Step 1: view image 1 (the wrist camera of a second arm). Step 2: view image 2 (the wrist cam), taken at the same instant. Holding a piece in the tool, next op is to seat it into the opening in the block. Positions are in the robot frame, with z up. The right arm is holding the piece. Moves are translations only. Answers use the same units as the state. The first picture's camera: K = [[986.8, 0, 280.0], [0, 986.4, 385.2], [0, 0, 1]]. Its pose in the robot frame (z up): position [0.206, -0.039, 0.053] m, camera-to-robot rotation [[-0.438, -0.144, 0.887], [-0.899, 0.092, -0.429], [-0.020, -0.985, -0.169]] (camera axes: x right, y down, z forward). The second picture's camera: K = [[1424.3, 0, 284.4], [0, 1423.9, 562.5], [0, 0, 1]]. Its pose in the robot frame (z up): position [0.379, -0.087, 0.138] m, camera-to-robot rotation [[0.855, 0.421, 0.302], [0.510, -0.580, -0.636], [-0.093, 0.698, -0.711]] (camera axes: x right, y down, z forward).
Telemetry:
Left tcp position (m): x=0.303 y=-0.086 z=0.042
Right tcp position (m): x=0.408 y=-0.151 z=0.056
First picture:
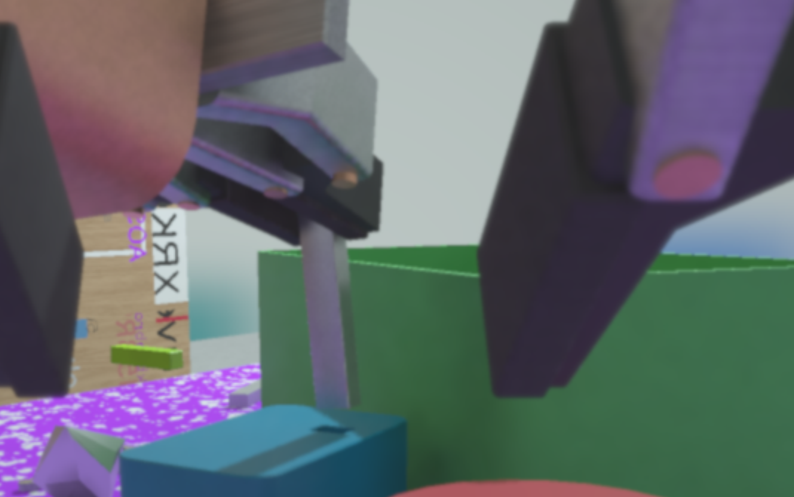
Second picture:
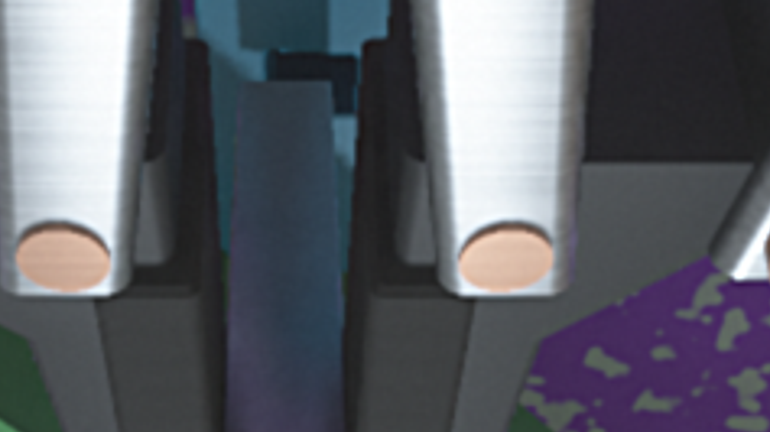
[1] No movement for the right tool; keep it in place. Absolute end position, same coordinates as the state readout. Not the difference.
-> x=0.408 y=-0.151 z=0.056
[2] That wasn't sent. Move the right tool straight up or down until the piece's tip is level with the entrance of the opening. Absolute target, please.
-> x=0.408 y=-0.151 z=0.050
